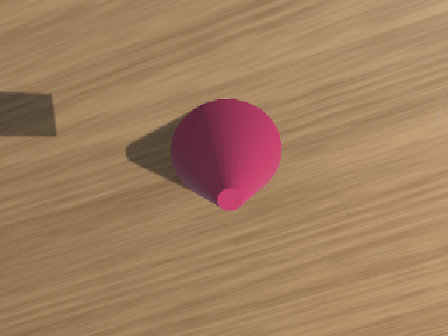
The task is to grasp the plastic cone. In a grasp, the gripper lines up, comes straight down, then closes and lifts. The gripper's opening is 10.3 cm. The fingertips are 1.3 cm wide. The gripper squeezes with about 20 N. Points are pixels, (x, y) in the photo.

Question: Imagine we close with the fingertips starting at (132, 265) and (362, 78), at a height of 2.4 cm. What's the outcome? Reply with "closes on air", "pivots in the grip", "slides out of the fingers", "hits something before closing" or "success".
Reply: success
